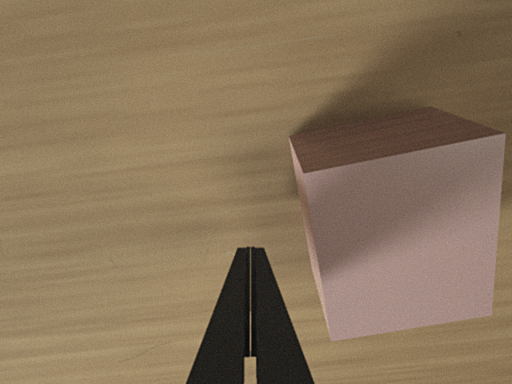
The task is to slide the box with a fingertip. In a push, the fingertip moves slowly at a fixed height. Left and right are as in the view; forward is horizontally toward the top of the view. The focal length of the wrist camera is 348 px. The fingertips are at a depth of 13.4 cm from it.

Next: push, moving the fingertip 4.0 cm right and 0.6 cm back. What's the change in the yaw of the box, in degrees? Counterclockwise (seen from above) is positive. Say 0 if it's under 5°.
19

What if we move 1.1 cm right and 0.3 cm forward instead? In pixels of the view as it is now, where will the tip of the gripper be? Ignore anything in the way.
(280, 251)

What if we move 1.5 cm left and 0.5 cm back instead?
(212, 269)

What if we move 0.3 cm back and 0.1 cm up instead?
(250, 266)
